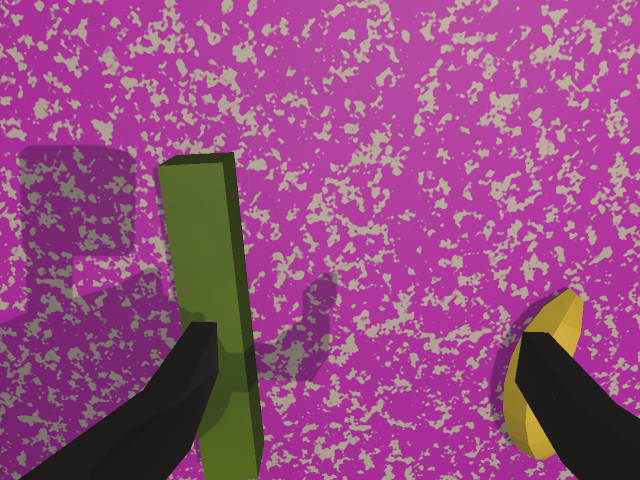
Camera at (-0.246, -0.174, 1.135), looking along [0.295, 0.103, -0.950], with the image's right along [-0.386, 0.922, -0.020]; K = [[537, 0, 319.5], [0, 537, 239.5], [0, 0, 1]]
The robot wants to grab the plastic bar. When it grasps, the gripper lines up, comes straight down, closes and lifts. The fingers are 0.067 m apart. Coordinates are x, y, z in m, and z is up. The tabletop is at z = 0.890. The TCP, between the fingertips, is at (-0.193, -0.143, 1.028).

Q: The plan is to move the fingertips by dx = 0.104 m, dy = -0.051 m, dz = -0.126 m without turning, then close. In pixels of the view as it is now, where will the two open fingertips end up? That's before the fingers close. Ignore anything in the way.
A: (101, 355) and (236, 359)

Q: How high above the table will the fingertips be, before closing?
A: 0.012 m

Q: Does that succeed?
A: No
